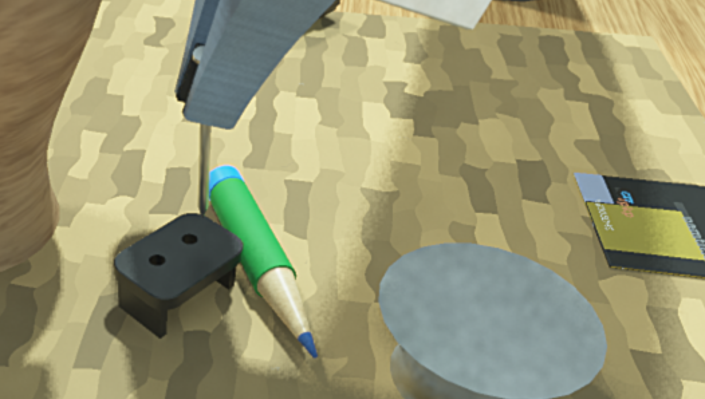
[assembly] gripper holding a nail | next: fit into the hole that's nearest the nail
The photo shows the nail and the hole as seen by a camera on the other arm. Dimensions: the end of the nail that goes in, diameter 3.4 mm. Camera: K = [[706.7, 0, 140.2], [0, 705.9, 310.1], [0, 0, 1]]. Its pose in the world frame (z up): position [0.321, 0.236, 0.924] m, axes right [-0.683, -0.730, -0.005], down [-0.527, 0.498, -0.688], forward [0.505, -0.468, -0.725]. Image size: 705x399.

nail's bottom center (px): [202, 217]
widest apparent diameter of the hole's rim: 16 px
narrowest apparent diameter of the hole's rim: 11 px
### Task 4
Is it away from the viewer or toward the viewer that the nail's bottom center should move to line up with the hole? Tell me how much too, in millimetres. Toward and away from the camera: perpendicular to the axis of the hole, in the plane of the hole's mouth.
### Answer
1.0 mm toward
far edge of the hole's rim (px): [190, 233]
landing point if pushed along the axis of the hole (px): [201, 237]
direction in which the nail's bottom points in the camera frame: [0.05, 0.62, 0.79]
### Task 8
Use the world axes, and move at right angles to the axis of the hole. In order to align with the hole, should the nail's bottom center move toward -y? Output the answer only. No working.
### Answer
no
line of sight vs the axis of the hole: 49.4°
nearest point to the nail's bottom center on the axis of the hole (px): [190, 218]
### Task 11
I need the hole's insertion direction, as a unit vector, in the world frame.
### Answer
[0.00, 0.00, -1.00]
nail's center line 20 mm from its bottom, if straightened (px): [206, 164]
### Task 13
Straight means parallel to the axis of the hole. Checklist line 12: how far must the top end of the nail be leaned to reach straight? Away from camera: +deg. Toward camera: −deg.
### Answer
5.7°
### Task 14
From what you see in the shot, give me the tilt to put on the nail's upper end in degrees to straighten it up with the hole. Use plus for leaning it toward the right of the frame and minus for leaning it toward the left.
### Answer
1.8°
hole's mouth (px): [189, 239]
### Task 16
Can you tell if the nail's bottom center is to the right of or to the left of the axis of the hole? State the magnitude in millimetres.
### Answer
3.6 mm right
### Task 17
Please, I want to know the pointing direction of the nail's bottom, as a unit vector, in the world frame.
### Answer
[0.04, -0.10, -0.99]
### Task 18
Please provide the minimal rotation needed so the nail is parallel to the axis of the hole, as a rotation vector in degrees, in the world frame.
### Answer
[5, 2, 0]
